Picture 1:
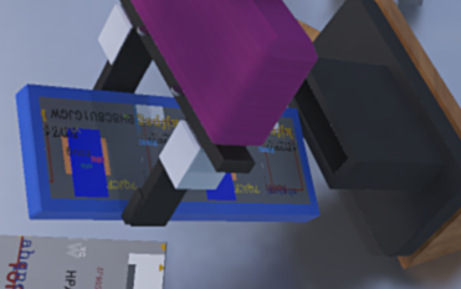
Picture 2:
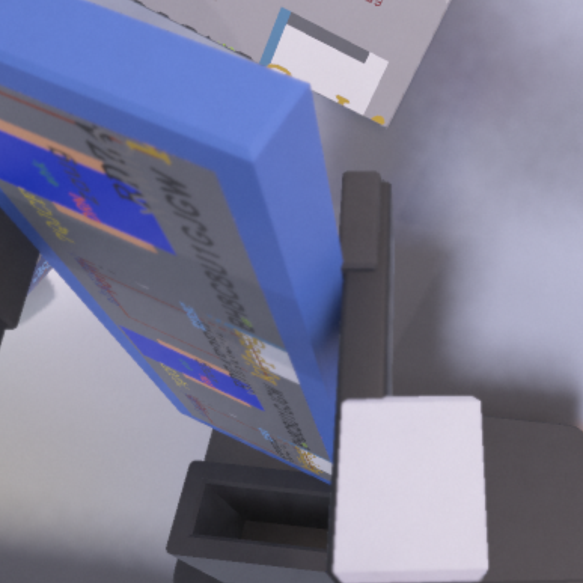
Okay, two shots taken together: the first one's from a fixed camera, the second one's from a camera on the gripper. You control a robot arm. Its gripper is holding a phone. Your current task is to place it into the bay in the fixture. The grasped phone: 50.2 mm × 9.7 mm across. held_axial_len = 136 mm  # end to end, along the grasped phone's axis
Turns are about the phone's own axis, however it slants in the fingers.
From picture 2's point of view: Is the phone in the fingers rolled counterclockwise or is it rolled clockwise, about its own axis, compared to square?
clockwise

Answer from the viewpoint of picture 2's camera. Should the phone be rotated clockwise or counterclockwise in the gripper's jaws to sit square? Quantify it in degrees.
counterclockwise, 25°
